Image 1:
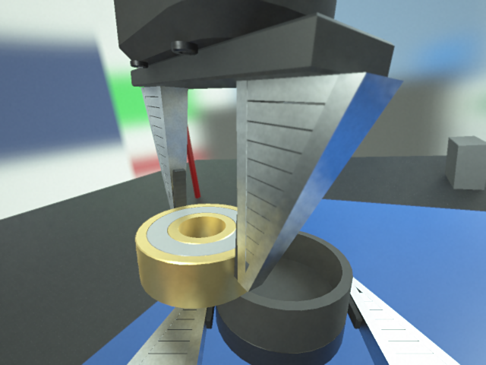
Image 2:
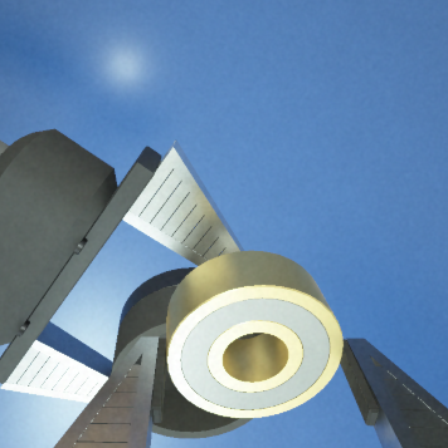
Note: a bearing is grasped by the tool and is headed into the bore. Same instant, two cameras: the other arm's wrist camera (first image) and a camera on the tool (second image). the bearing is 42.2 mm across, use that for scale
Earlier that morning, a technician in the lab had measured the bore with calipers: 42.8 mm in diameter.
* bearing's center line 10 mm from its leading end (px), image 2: [252, 344]
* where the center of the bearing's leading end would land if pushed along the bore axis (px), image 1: [203, 262]
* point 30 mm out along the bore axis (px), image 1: [285, 180]
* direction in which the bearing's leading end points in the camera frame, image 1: [-0.01, 0.96, 0.28]

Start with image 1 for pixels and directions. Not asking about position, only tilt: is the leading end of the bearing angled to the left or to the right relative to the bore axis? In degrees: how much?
0°
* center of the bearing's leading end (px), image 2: [244, 316]

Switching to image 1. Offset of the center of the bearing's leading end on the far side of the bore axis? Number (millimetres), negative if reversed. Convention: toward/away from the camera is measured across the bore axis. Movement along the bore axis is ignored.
-3.6

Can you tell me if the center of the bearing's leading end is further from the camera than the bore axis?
no
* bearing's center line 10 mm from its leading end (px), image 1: [202, 237]
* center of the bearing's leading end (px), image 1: [203, 262]
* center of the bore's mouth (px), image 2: [194, 383]
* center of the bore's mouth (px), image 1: [280, 257]
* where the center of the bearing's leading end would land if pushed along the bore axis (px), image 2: [244, 316]

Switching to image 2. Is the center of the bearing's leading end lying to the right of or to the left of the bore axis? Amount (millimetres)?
16.9 mm right

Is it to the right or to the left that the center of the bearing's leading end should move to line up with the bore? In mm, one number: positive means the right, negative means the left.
-16.9

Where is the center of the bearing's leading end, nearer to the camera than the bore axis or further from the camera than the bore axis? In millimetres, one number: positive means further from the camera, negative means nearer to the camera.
-22.7

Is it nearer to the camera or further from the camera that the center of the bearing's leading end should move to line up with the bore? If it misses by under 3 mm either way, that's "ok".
further
